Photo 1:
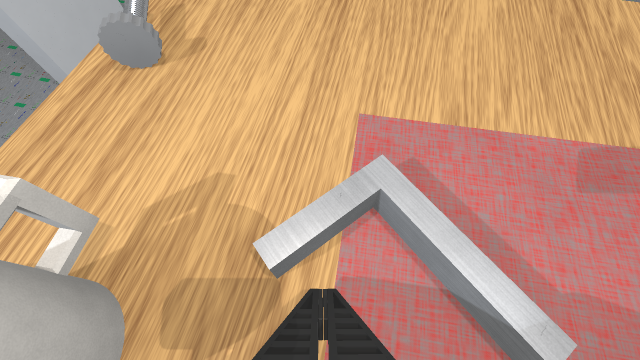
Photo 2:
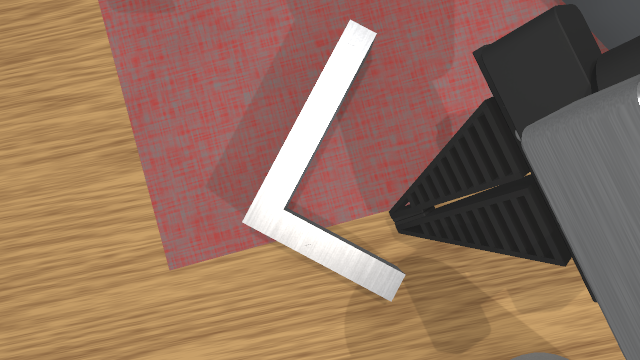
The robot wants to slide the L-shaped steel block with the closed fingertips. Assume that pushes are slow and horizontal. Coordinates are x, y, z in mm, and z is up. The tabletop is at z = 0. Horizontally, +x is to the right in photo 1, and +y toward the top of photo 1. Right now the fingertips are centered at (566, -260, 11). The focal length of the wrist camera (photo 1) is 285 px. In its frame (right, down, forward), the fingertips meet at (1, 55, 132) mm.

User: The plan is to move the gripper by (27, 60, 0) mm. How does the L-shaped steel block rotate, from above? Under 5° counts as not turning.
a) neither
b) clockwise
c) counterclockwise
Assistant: b

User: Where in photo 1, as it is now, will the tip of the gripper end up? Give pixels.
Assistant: (370, 182)

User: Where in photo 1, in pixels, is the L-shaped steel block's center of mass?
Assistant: (395, 240)

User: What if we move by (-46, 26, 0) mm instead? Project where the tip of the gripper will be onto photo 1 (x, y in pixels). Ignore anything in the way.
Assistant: (232, 243)

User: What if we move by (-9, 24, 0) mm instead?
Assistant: (304, 247)

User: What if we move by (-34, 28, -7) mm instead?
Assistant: (258, 243)
